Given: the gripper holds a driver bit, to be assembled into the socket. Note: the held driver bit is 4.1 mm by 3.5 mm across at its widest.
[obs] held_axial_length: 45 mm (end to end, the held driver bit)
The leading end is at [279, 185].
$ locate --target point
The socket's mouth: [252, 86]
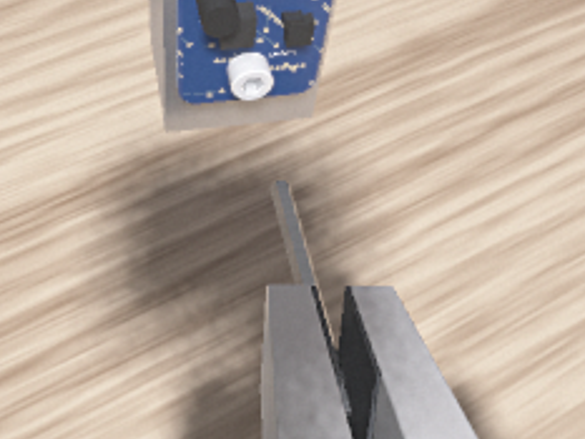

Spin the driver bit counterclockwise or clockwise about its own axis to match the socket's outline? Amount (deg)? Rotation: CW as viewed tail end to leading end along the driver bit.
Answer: Hard to tell from this view: somewhere between 30.0° clockwise and 17.0° counterclockwise. I'd look again from closer, or from another side.
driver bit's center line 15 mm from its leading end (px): [297, 251]
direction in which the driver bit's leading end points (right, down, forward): [-0.13, -0.76, 0.64]
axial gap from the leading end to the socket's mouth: 27.3 mm
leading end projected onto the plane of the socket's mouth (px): [251, 86]
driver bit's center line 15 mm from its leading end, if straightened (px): [298, 251]
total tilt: 0.3°
